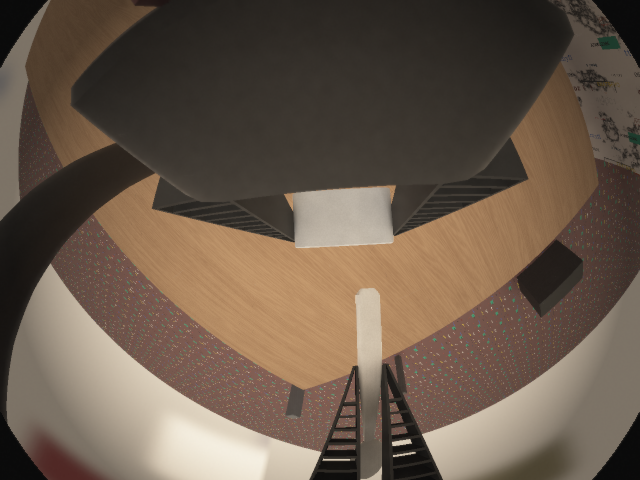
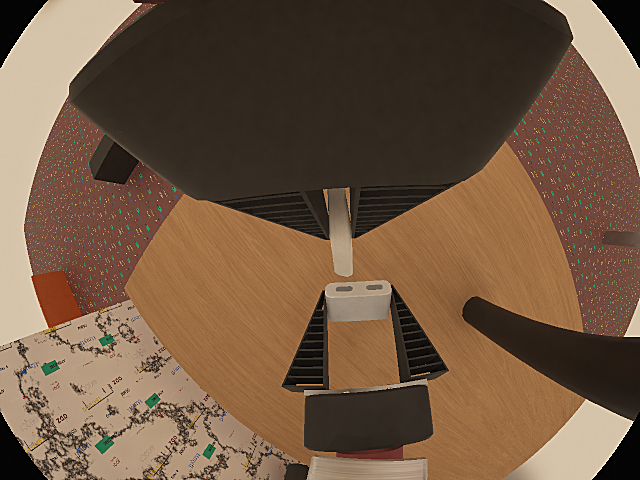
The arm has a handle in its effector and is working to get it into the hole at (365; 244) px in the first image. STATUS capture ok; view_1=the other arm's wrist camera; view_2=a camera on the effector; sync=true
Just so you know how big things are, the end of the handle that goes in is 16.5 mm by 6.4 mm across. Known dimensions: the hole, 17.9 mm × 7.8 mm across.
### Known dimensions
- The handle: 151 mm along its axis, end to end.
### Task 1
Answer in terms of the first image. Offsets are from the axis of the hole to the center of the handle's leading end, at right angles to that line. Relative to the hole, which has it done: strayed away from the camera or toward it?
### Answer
toward
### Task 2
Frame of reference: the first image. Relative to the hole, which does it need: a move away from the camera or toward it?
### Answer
away
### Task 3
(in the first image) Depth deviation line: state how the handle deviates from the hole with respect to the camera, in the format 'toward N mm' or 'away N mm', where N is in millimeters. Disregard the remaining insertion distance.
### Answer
toward 12.9 mm
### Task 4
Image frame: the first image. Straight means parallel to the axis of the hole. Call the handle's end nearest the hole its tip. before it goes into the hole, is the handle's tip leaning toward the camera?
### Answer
no
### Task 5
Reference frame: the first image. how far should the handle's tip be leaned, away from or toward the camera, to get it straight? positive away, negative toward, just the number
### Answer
-18°
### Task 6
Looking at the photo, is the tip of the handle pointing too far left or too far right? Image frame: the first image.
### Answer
It's pointing too far left.
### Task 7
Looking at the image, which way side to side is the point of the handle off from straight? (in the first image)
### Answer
Left
